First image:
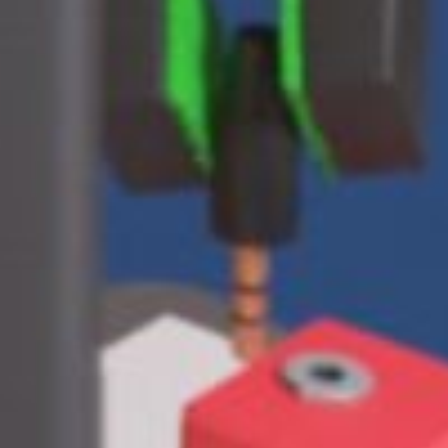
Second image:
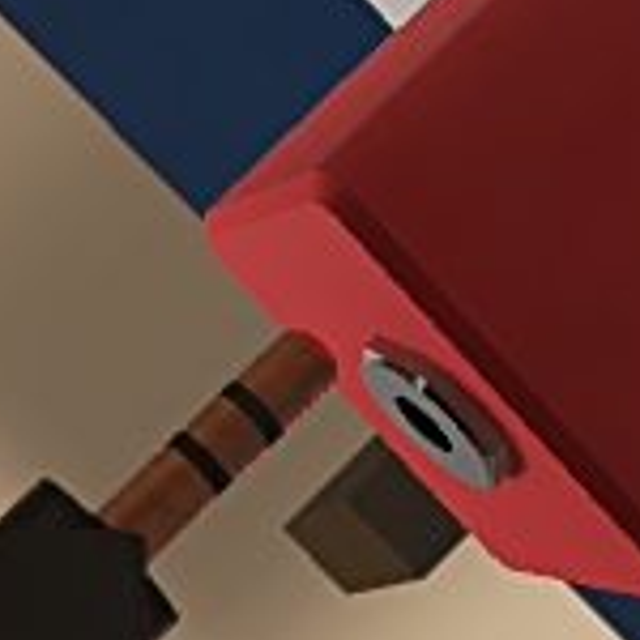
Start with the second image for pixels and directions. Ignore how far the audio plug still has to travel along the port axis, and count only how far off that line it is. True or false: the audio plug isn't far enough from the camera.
True

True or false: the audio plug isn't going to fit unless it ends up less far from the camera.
False

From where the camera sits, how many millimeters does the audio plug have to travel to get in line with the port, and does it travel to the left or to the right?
6.3 mm, to the right

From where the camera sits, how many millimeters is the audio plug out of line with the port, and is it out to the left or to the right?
6.3 mm, to the left

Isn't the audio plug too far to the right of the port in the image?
No
